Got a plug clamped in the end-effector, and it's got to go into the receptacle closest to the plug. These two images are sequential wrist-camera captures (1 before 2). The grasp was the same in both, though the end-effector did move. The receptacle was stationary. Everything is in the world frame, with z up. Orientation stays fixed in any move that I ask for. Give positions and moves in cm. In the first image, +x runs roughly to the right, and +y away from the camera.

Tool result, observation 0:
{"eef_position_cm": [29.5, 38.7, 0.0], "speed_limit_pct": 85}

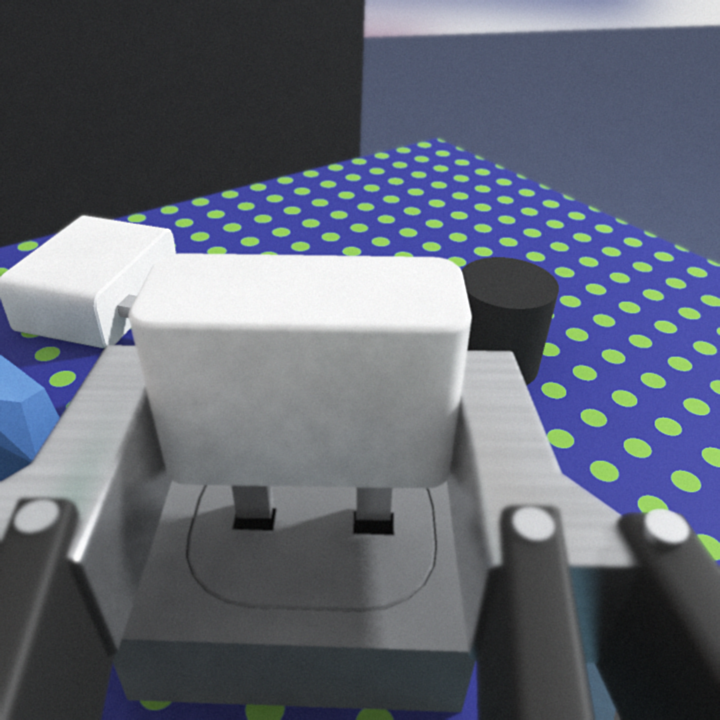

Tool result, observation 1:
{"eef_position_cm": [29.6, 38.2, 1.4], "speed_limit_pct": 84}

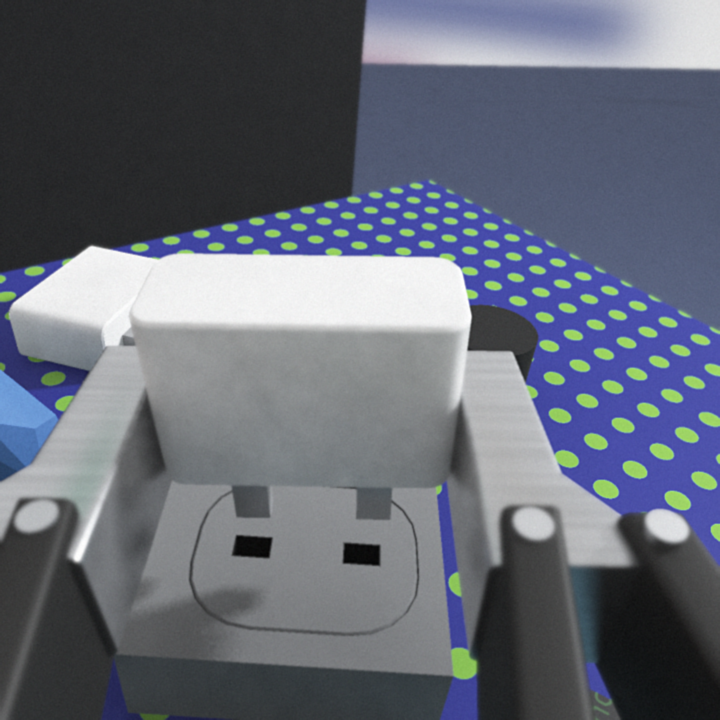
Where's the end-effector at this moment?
[29.6, 38.2, 1.4]

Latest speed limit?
84%
